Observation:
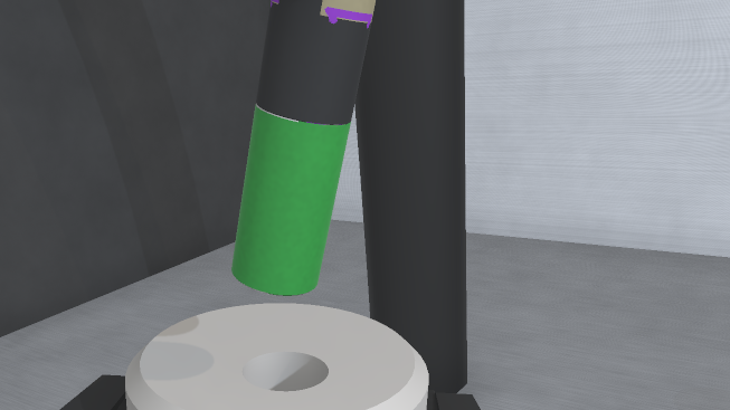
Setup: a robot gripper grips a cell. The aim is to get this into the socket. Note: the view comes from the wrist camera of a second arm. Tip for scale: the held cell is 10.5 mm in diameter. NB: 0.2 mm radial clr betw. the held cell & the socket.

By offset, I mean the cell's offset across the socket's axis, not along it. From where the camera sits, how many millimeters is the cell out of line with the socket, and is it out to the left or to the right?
1 mm, to the left
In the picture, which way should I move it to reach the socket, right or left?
right
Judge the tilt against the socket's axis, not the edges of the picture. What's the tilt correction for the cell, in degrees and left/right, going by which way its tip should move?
9° right
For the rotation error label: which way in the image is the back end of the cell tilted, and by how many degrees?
Right, 9°
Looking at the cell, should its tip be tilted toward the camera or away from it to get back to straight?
toward
